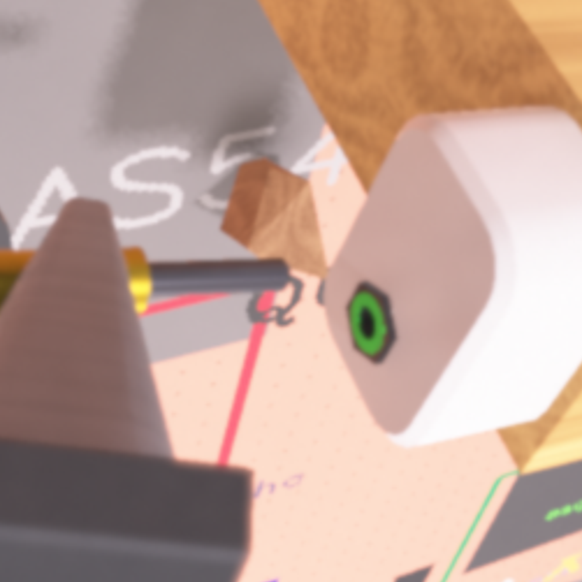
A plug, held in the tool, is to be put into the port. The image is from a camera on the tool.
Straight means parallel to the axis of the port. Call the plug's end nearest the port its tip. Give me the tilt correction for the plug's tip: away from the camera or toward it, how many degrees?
Away from the camera, 2°

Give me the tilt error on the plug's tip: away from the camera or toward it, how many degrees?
Toward the camera, 2°

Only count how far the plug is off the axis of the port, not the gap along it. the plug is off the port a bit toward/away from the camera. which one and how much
toward, 7.0 mm
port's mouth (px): (366, 323)
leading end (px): (286, 274)
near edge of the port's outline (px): (375, 322)
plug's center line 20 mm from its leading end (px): (120, 280)
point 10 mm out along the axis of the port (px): (297, 334)
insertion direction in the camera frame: [0.84, -0.05, 0.54]
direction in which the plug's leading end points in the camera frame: [0.87, 0.03, 0.49]
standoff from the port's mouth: 14.1 mm
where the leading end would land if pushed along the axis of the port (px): (387, 260)
